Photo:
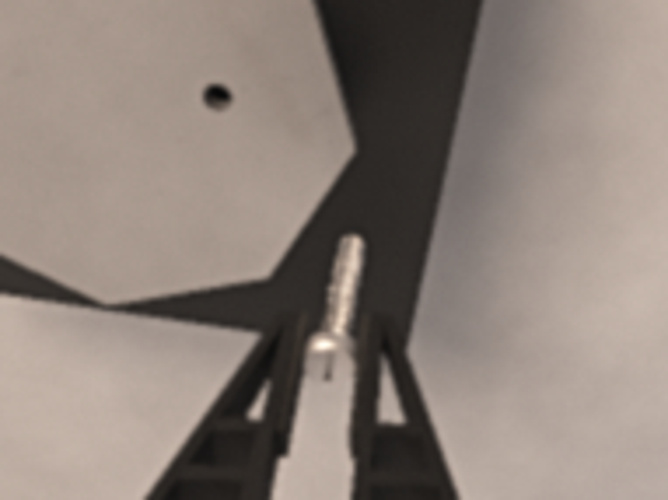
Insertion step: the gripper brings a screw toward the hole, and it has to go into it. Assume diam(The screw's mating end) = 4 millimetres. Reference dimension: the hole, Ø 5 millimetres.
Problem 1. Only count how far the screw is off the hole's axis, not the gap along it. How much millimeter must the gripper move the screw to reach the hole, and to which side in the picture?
28 mm to the left

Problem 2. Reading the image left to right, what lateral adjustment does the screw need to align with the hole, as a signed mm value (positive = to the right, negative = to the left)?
-28 mm

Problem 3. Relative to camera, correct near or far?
Near

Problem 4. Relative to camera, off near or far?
Far

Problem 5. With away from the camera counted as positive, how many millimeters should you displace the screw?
-14 mm
